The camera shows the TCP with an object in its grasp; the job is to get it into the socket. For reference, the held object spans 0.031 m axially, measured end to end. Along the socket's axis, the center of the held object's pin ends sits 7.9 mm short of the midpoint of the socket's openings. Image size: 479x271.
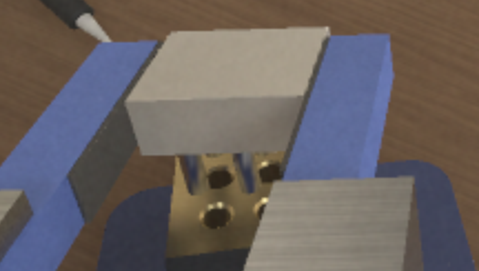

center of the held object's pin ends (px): (258, 167)
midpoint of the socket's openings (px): (270, 189)
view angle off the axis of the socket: 43 degrees
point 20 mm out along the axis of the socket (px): (270, 127)
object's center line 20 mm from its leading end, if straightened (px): (257, 102)
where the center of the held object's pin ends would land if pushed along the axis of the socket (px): (258, 191)
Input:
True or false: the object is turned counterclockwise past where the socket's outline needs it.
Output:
False
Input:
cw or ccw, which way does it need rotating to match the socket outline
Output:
ccw
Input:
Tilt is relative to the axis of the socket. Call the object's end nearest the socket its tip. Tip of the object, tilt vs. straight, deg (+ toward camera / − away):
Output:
3°
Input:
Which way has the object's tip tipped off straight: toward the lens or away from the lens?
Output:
Toward the lens, by 3°.
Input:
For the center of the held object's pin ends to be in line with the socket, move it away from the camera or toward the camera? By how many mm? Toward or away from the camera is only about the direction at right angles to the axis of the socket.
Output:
0.1 mm away
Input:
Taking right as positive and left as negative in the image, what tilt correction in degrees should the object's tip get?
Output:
-9°
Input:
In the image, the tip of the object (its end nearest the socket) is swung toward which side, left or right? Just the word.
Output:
right
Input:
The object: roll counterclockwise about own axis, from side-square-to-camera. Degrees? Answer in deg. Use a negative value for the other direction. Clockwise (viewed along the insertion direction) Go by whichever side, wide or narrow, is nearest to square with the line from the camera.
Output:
-24
